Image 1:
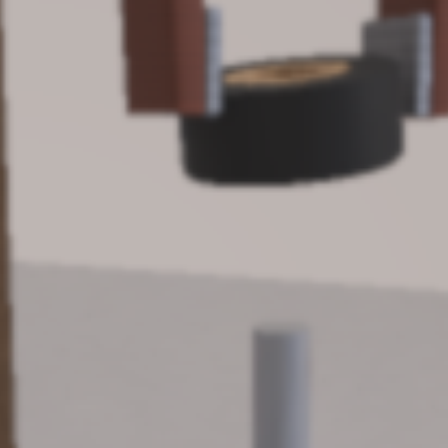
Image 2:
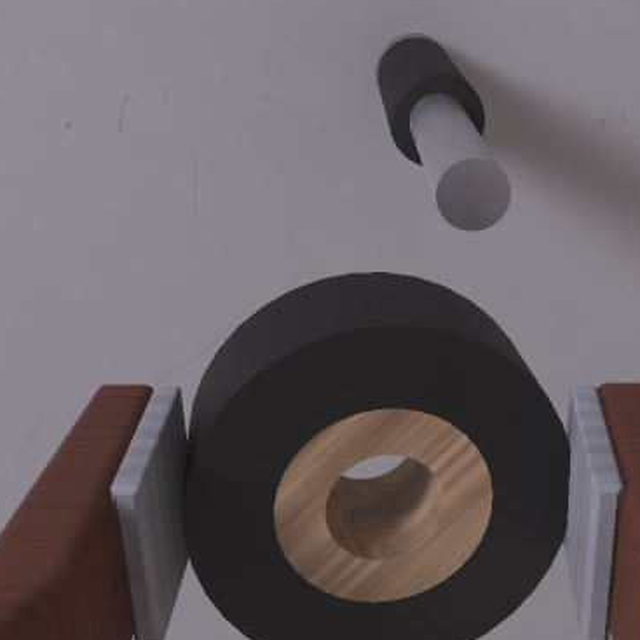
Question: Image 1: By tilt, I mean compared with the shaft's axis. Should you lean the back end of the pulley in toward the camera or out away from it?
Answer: away
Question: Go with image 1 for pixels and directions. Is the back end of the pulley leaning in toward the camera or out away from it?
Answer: toward
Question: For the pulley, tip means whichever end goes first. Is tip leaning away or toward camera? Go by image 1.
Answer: away
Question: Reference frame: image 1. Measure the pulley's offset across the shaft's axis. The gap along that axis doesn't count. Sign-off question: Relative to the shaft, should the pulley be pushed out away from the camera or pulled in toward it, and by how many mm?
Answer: In toward the camera, 22.2 mm
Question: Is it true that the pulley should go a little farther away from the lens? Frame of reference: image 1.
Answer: No
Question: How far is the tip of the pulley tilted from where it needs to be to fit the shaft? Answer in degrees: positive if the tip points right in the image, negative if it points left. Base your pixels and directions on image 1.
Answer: +4°
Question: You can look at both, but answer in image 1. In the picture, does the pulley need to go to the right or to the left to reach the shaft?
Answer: It needs to go to the left.
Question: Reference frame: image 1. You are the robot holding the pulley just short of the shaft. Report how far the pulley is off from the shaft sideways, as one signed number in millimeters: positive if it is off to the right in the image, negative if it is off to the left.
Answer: +1.5 mm
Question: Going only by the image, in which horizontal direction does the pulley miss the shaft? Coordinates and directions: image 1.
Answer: Rightward
